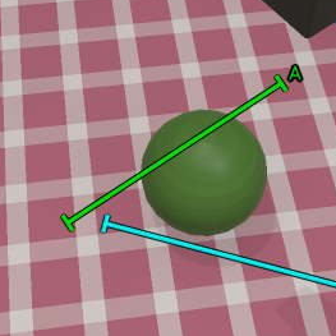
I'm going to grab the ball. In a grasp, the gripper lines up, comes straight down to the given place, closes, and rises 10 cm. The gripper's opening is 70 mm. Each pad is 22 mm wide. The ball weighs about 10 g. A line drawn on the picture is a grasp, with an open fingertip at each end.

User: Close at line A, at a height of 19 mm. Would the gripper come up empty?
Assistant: No.
